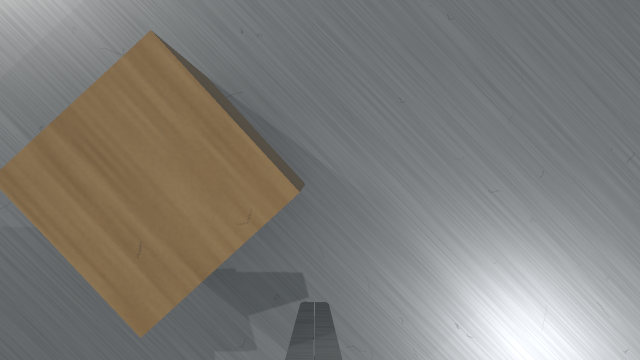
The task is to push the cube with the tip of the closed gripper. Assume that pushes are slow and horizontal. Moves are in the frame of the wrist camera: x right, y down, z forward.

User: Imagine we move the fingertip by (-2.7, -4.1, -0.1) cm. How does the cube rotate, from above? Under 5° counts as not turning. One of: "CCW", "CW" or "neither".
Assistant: CCW
